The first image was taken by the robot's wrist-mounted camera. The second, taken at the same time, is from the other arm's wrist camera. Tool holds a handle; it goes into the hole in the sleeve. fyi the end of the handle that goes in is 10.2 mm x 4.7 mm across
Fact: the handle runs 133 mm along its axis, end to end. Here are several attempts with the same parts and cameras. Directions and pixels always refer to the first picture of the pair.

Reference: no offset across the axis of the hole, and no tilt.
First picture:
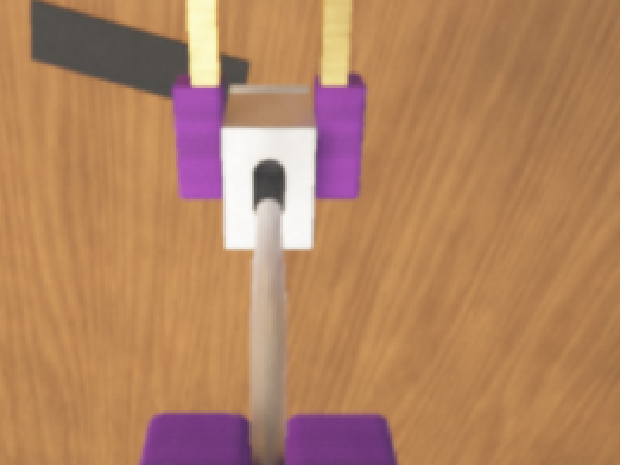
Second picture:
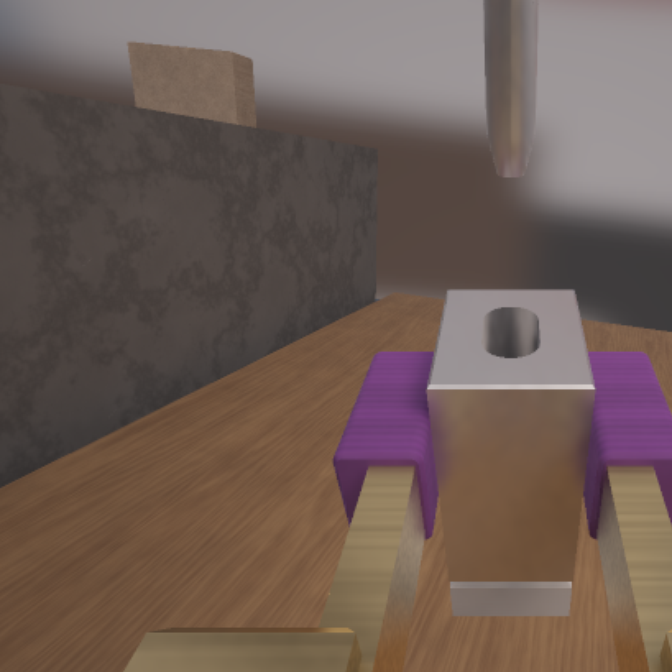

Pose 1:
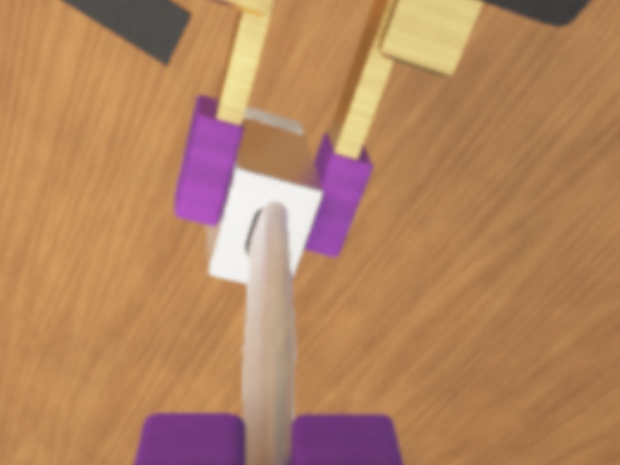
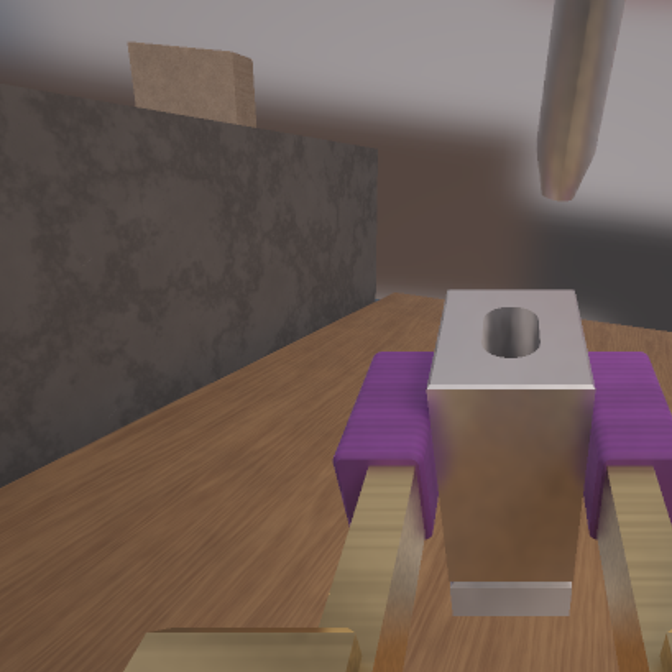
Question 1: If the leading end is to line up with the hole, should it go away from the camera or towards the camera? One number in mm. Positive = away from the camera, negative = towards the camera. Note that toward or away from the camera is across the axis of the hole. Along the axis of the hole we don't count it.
11.6
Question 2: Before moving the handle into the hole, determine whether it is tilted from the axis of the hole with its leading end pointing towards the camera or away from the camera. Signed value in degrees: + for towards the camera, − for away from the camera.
-6
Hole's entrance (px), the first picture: [264, 235]
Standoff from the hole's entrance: 20.7 mm

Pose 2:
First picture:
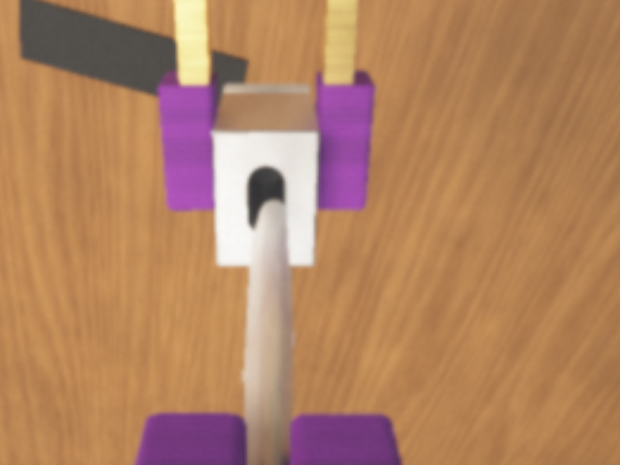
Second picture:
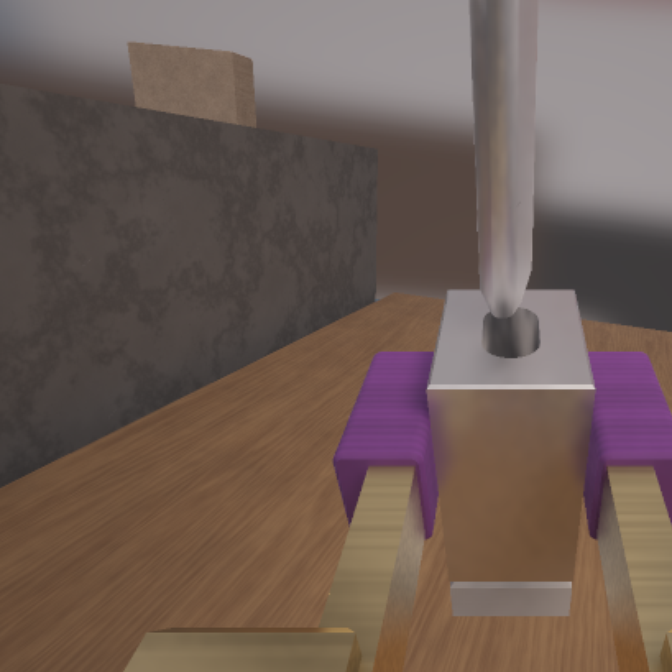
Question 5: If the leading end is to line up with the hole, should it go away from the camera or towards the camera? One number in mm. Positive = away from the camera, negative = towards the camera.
-3.0
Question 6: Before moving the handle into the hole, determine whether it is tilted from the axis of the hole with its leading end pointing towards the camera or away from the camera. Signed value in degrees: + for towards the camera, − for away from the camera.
0
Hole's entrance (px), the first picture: [266, 201]
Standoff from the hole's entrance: 1.8 mm
